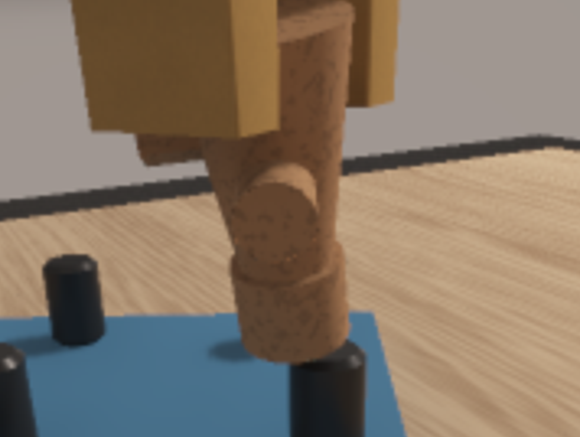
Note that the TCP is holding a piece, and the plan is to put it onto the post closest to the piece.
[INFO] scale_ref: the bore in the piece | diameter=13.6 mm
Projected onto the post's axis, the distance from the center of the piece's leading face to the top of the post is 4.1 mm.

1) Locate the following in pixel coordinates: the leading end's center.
[295, 332]
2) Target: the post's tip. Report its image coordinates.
[327, 348]
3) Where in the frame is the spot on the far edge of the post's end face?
[326, 336]
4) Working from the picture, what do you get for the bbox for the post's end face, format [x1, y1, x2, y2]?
[296, 336, 358, 361]
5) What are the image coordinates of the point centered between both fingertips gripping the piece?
[256, 114]
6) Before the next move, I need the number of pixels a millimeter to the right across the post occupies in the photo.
6.0
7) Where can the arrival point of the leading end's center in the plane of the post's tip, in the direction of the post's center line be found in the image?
[295, 356]
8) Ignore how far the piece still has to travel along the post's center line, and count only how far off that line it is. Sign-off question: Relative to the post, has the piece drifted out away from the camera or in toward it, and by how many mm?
In toward the camera, 3.1 mm
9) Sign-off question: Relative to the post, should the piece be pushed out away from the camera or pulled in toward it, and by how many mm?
Out away from the camera, 3.1 mm
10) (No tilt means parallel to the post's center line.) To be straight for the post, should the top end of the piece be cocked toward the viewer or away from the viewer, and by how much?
Away from the viewer, 12°
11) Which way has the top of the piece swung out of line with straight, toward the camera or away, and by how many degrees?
Toward the camera, 12°
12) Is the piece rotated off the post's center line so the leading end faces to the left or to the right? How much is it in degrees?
5° right
